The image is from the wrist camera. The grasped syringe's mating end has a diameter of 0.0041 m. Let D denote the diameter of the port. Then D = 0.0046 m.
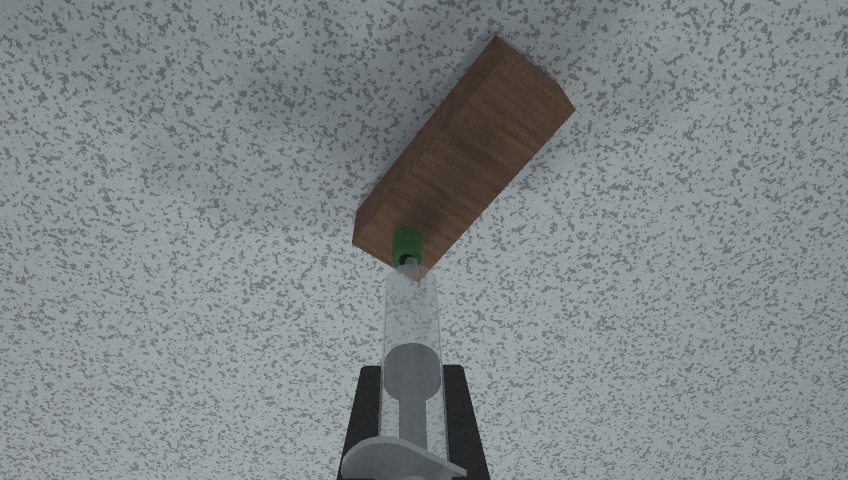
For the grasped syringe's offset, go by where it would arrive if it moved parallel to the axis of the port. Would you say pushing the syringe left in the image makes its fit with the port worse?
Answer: No
